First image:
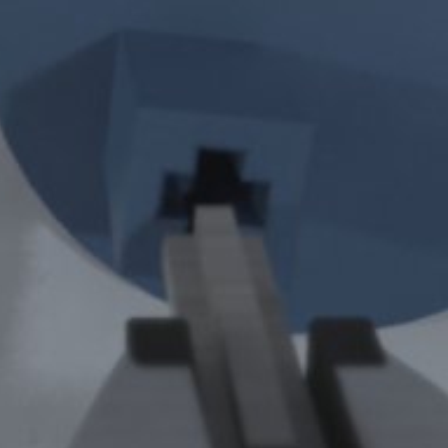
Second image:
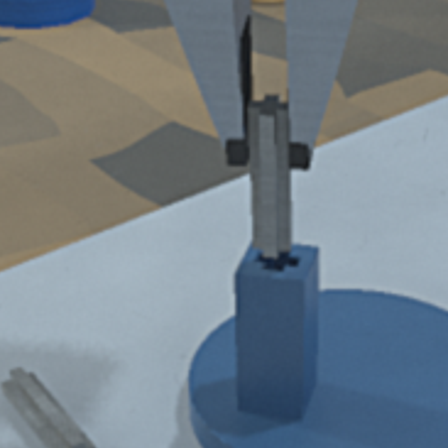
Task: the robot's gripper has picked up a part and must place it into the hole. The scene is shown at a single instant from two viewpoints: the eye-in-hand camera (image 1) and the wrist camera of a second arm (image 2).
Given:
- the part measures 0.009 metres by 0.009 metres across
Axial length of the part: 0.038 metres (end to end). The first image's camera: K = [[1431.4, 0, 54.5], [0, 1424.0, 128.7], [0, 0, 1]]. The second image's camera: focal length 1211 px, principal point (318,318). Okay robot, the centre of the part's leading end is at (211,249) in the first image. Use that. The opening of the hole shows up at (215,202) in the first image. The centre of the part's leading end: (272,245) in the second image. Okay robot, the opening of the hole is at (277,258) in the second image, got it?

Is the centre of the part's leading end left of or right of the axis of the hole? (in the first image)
left
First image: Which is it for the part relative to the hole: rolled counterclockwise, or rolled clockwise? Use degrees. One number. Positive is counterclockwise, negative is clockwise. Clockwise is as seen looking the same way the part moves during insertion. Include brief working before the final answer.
Across its tip, its midline runs from (163,249) to (259,249)
Matched to the hole, that would run from (163,245) to (259,254)
So it's rolled about 6° counterclockwise
=> +6
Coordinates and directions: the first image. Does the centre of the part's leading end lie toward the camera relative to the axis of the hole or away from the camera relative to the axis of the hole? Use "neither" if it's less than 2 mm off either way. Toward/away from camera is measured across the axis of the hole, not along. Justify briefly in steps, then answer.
The first image: tip at (211,249), hole at (215,202)
The second image: tip at (272,245), hole at (277,258)
Let g be the gap along the axis, d the offset away from the first image's camera, and s the offset to the right in the first image
s ≈ -1.8 mm
In the first image it looks 4.1 mm out along the axis: 0.32 g + 0.95 d + 0.02 s = 4.1
In the second image it looks 3.0 mm out along the axis: 0.86 g - 0.5 d + 0.1 s = 3.0
Solving: g = 5.2 mm, d = 2.6 mm
=> away
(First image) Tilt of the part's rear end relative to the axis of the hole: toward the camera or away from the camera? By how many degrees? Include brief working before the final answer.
Tip at (211,249)
30 mm back along its center line: (253,433)
If it were straight, that would be at (254,386)
The difference has a component of 46.1 px away from the camera
At about 12.46 px/mm, that's 46.1 / 12.46 = 3.7 mm
Its rear end leans asin(3.7 / 30) = 7° that way, so its tip points toward the camera
=> 7 degrees away
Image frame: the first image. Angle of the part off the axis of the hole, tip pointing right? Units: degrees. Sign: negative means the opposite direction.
+2
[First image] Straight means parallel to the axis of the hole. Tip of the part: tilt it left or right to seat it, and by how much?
Left by 2°
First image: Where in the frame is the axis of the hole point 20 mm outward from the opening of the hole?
(241,275)
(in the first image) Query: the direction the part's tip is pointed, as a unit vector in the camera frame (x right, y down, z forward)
[0.00, -0.37, 0.93]
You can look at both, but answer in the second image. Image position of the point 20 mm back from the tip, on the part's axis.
(271,174)
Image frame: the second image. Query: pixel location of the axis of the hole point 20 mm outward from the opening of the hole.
(277,184)
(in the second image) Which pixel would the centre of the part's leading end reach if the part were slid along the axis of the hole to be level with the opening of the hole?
(272,264)
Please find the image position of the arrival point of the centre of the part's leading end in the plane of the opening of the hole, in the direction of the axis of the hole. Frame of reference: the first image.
(206,231)
